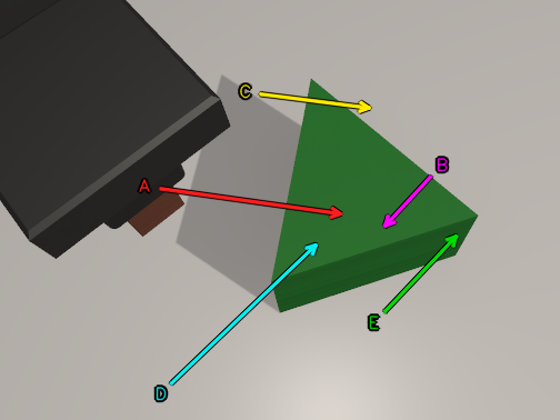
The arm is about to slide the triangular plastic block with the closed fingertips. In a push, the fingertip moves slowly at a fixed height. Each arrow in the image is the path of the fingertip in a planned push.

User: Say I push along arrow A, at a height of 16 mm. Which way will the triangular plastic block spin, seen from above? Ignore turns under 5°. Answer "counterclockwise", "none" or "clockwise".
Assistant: none
